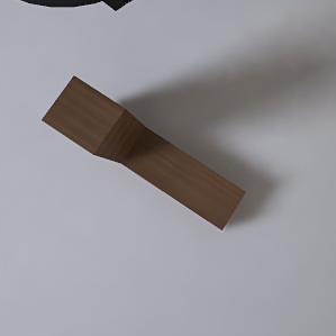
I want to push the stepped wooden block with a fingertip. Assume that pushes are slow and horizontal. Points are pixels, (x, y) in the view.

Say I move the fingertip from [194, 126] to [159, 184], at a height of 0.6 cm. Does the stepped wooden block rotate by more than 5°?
Yes.
